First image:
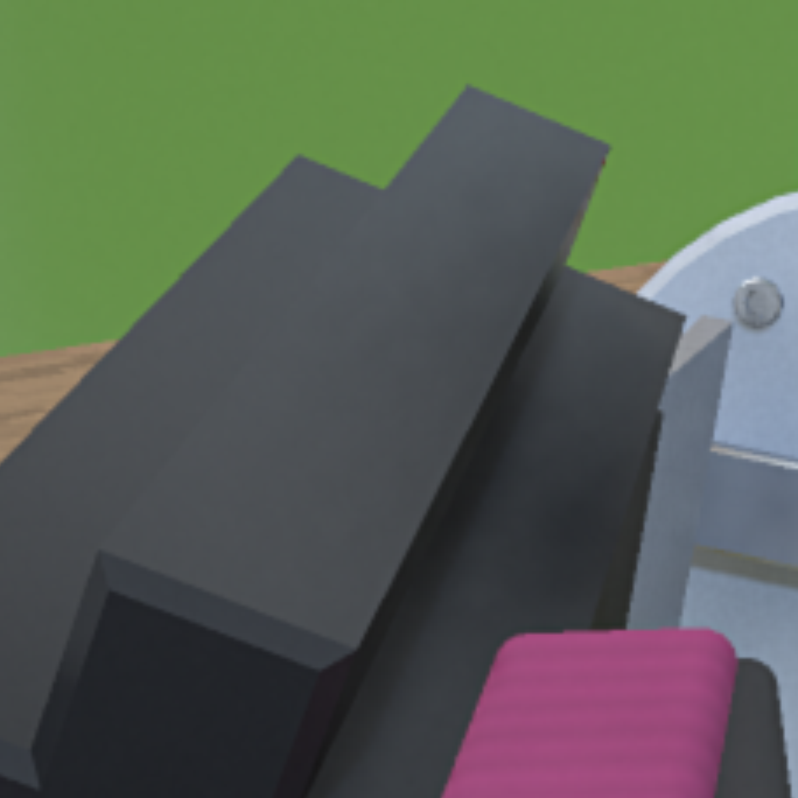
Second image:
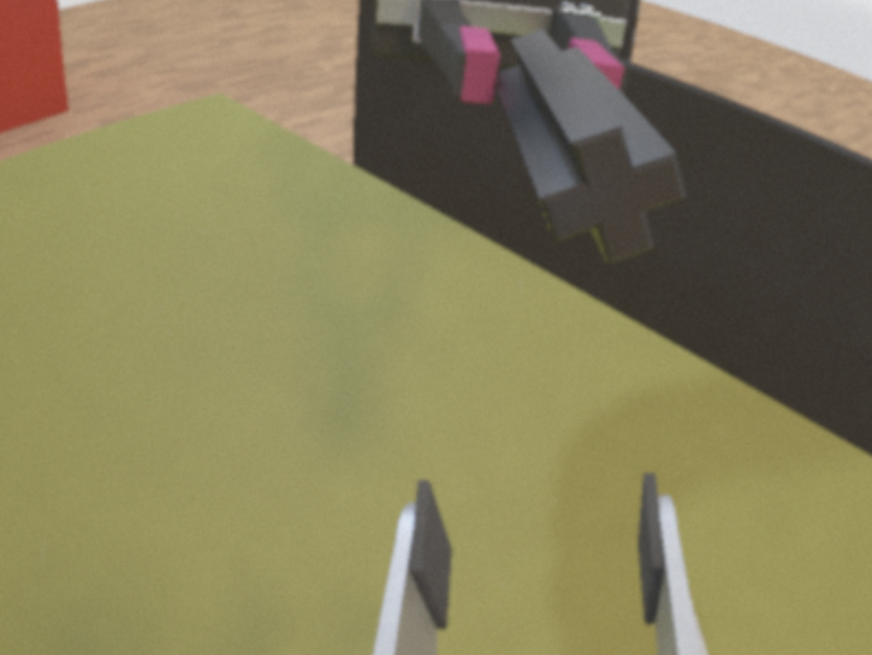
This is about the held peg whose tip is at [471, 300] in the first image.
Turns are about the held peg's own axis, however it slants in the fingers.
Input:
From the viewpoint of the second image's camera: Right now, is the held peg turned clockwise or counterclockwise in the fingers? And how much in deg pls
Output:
counterclockwise, 25°

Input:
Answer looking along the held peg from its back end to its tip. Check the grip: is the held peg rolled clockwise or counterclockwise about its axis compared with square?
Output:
clockwise

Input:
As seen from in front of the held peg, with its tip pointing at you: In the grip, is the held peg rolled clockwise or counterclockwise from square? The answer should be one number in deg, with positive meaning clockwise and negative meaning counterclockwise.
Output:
-25
